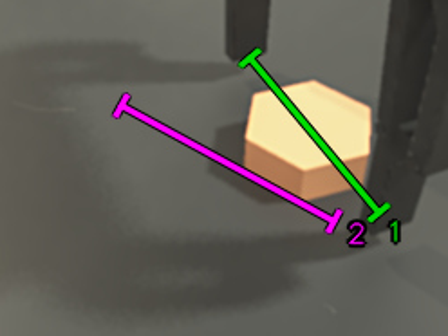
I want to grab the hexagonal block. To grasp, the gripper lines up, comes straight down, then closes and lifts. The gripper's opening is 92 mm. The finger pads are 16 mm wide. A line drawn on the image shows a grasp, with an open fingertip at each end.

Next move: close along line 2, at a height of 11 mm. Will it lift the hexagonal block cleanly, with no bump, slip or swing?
No
